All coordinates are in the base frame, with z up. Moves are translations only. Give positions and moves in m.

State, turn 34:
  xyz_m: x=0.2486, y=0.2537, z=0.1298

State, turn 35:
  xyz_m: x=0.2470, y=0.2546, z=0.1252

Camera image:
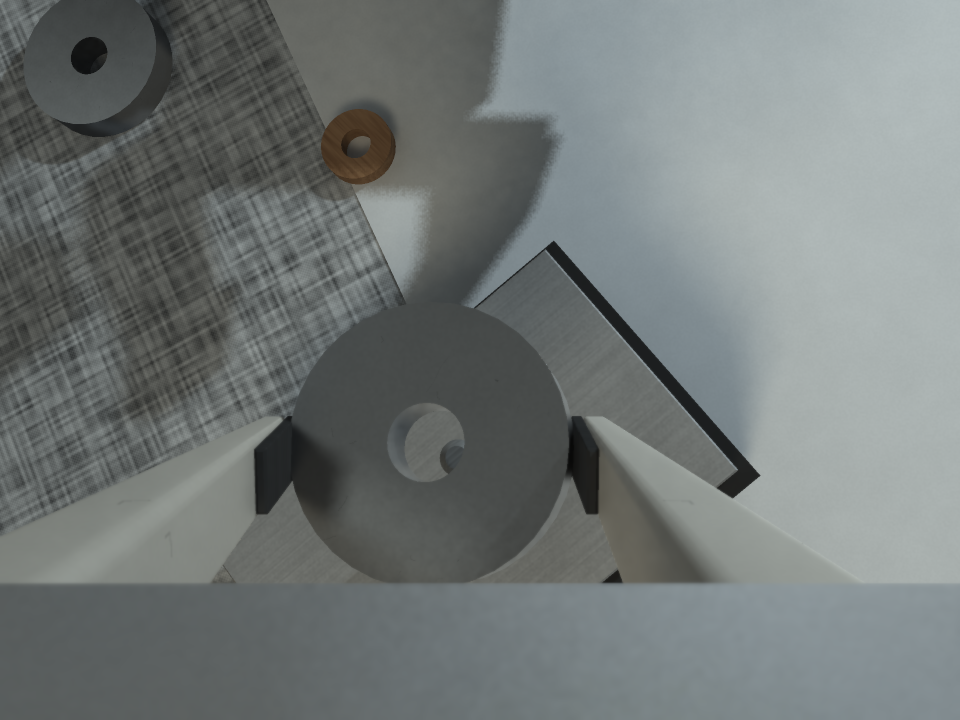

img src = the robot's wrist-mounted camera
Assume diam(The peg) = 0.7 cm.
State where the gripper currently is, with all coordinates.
x=0.2470, y=0.2546, z=0.1252
